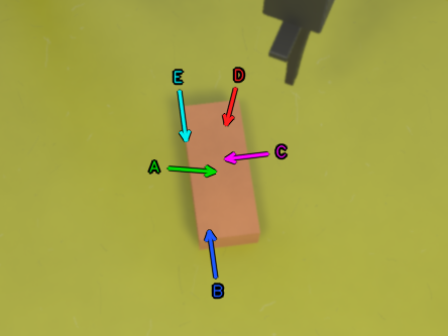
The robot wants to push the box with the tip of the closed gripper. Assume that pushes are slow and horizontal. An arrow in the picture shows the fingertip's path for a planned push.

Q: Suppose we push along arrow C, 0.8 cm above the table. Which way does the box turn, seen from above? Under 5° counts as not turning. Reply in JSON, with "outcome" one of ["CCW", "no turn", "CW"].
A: {"outcome": "CCW"}
